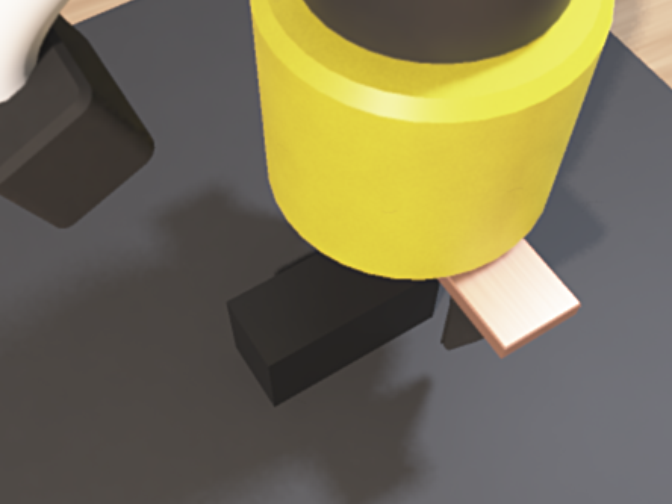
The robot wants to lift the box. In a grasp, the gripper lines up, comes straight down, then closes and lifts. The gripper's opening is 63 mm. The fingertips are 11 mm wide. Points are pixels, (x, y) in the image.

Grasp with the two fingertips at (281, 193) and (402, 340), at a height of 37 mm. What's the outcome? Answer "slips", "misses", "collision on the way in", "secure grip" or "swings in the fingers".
misses
